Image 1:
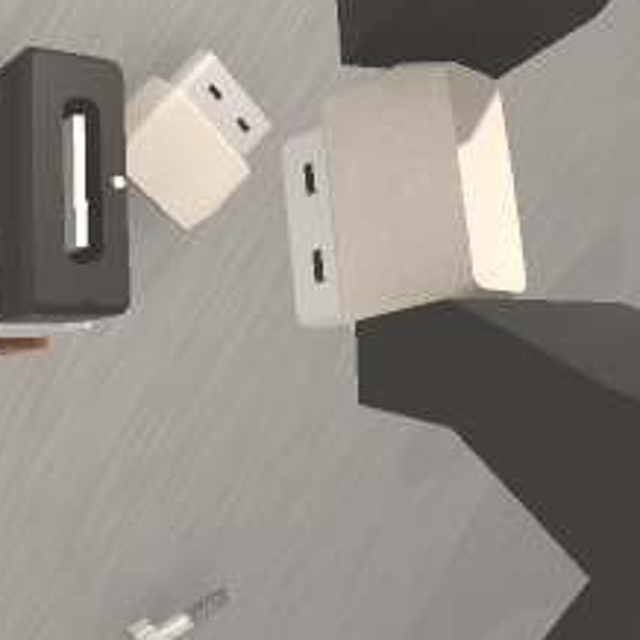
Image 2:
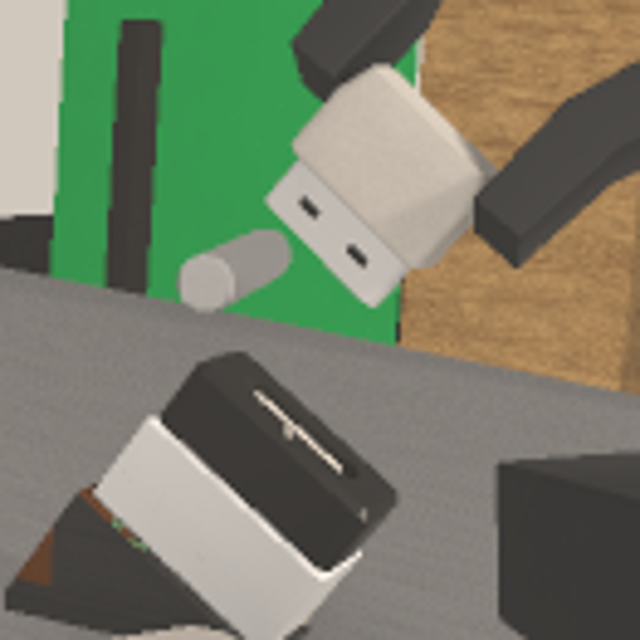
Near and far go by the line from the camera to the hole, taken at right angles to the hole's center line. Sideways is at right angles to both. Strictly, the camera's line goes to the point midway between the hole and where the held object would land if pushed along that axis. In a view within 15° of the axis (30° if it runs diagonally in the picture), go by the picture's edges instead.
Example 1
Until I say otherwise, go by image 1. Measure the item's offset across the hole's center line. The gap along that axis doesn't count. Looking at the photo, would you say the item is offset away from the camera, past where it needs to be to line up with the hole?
Yes
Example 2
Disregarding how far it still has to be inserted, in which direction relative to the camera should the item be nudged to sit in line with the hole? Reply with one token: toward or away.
toward
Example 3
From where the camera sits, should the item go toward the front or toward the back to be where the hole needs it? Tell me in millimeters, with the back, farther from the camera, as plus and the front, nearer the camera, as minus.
-9.0 mm
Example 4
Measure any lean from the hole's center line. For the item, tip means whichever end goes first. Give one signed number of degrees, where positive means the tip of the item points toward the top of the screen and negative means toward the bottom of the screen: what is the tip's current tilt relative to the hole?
-4
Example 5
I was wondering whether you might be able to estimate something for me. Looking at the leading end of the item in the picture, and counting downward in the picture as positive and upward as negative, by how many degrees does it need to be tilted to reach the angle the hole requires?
-4°
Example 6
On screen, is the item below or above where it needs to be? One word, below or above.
below
